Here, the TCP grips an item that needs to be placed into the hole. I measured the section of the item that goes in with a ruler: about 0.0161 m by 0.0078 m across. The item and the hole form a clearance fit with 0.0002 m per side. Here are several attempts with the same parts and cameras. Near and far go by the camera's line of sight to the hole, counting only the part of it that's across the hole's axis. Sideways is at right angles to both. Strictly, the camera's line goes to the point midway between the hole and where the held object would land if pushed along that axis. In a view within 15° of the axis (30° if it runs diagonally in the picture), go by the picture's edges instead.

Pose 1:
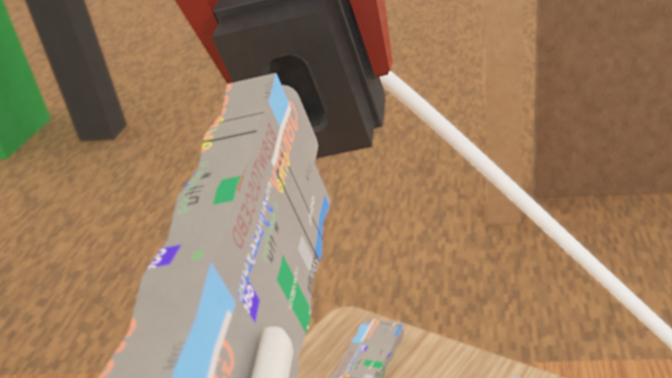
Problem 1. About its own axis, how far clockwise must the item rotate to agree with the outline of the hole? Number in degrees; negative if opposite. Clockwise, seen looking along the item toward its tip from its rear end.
0

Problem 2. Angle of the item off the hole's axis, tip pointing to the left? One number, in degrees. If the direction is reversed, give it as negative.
0

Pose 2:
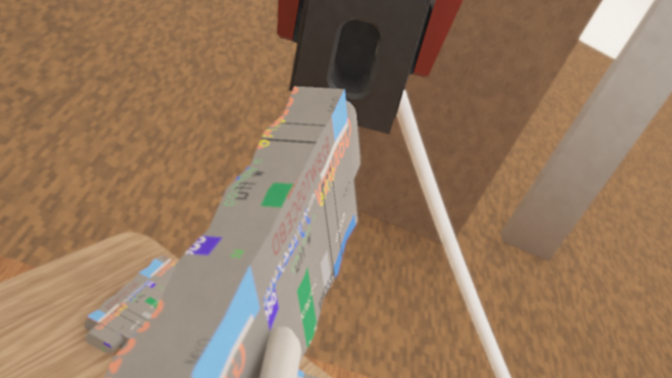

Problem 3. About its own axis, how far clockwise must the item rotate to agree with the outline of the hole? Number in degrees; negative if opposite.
17

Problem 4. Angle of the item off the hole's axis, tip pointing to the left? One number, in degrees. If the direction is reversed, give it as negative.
-9

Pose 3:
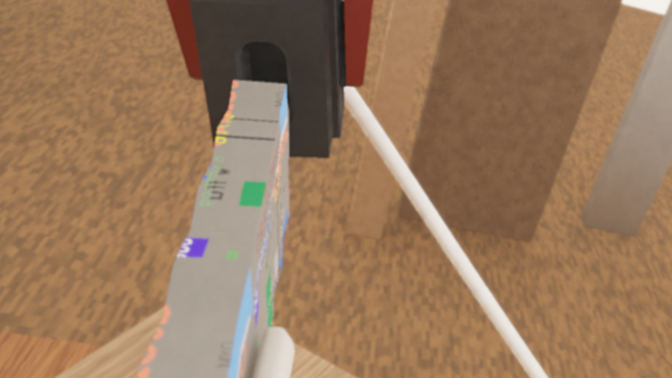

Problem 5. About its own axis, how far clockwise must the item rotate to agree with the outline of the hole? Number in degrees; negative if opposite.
-3

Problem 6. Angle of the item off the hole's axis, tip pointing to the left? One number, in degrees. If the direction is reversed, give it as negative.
2
